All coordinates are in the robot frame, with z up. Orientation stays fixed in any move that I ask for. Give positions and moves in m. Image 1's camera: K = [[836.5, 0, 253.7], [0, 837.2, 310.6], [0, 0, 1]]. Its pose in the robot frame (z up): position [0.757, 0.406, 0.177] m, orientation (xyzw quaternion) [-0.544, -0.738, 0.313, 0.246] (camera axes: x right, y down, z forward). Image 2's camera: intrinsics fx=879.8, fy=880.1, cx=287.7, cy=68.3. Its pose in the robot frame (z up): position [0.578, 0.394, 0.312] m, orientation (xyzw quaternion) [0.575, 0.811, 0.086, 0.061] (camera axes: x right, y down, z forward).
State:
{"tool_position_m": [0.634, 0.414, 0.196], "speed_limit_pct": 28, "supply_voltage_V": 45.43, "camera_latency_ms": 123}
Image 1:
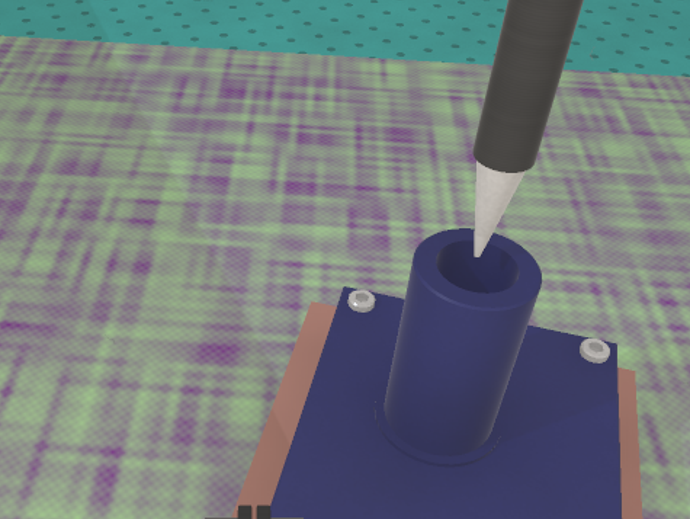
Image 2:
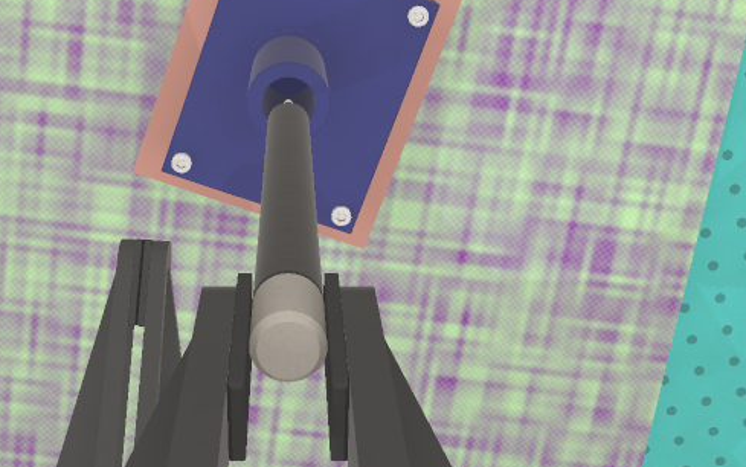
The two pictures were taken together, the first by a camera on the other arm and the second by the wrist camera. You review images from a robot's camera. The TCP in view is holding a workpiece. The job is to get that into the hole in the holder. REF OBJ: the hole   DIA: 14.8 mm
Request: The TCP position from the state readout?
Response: [0.634, 0.414, 0.196]
